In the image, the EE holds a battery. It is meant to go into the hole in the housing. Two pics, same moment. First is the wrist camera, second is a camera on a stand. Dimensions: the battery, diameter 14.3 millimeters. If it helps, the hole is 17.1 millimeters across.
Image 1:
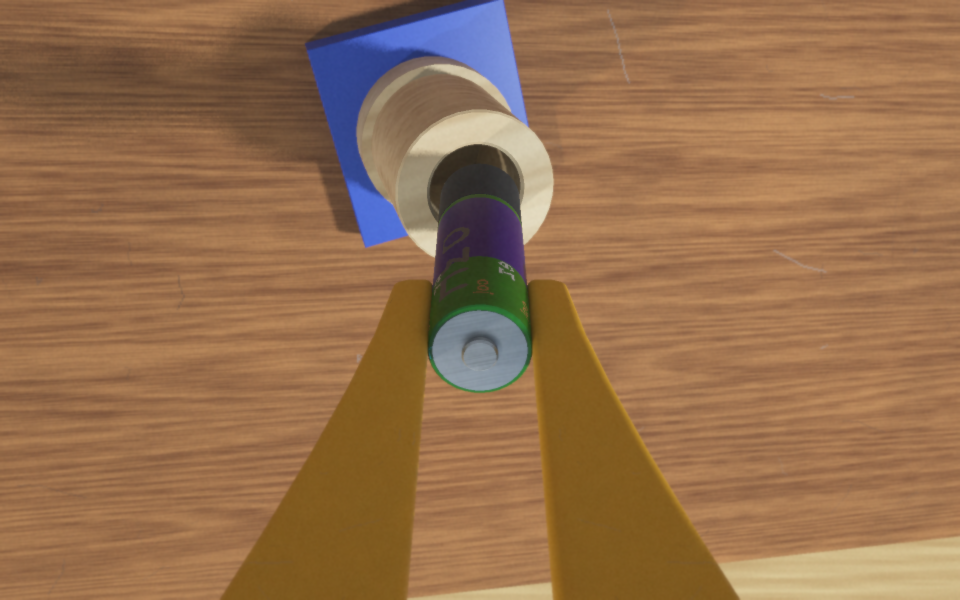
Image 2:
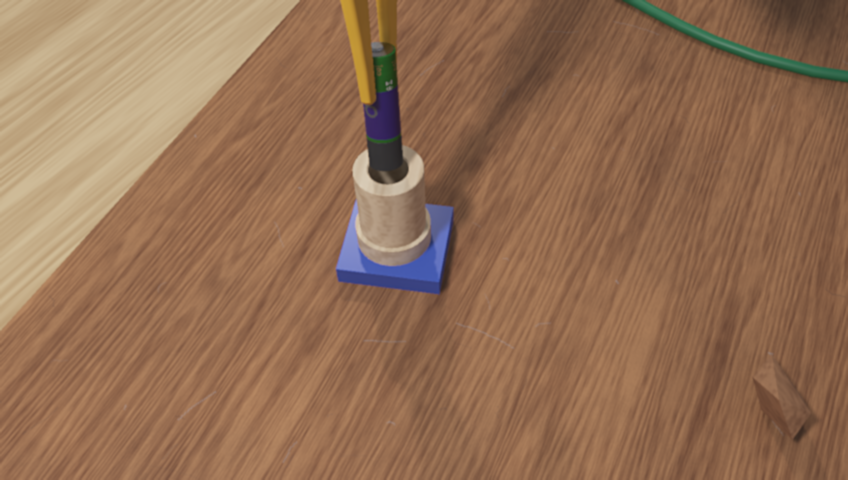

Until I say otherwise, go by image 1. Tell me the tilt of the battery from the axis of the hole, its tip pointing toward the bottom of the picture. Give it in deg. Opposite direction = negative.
-6
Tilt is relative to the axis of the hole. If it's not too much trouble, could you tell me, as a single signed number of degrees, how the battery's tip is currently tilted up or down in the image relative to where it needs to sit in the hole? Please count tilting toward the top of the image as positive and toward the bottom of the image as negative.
+6°
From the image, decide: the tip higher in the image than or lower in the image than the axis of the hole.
lower
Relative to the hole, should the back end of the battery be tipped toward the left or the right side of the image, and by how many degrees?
Toward the right side, 13 degrees
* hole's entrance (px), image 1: (476, 190)
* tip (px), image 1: (480, 199)
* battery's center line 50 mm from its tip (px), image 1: (480, 351)
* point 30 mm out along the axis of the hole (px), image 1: (518, 246)
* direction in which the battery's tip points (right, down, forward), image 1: [0.00, -0.50, 0.87]
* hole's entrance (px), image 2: (388, 168)
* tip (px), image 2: (386, 162)
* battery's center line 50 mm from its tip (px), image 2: (376, 49)
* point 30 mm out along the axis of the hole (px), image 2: (383, 115)
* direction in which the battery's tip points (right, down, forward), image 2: [0.04, 0.79, 0.61]
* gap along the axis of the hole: 3.2 mm
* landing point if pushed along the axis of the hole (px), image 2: (386, 167)
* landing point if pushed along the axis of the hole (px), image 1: (476, 194)
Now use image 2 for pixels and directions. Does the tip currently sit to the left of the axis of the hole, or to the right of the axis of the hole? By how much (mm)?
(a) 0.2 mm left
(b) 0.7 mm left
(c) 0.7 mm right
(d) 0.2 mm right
b
